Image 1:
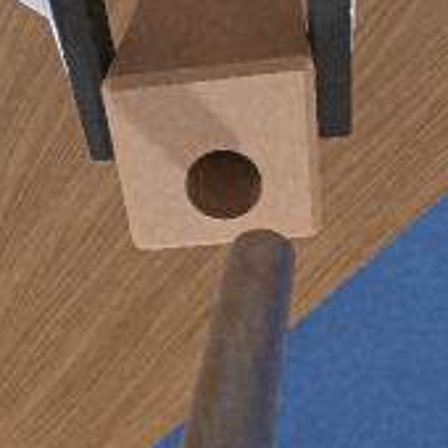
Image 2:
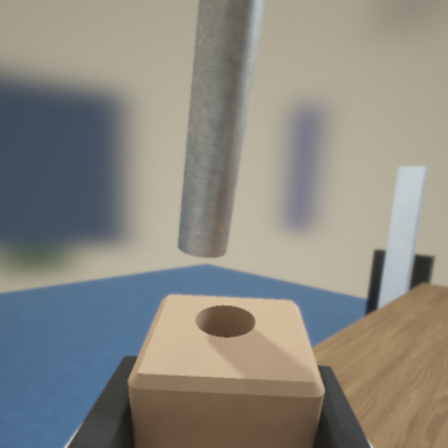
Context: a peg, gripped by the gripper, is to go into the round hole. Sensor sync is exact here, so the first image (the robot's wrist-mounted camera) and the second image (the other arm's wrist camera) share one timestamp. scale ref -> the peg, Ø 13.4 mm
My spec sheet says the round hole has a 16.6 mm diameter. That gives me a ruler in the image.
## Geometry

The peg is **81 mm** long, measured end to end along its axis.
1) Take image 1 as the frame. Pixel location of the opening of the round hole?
(223, 185)
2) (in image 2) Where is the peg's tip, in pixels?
(202, 248)
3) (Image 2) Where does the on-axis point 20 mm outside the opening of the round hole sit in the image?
(228, 251)
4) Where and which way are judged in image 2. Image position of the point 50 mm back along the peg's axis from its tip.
(228, 27)
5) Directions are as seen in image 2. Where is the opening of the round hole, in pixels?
(225, 320)
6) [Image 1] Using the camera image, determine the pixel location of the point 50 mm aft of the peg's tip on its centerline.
(228, 439)
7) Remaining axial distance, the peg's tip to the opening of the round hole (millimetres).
18 mm
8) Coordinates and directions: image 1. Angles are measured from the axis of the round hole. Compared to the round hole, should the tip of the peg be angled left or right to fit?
Left.
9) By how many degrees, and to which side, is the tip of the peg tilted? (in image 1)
6.0° to the right
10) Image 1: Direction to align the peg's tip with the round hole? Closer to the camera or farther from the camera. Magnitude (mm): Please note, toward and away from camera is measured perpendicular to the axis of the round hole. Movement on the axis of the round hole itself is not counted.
Closer, 7 mm
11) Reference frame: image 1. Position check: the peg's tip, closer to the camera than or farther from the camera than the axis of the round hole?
Farther
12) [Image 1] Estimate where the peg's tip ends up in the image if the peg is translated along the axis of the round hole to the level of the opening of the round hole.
(260, 213)
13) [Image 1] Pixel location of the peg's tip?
(261, 257)
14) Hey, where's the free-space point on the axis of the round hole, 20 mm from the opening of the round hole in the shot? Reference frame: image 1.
(220, 234)
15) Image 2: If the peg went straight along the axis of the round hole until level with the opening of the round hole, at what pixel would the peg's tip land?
(201, 305)
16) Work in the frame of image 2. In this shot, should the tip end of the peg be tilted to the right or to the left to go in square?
It should be tilted to the right.
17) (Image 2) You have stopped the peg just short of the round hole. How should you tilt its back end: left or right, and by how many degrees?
Left, 5.9°
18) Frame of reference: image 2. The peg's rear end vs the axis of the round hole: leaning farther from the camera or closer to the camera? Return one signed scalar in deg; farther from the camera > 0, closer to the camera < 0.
-1.3
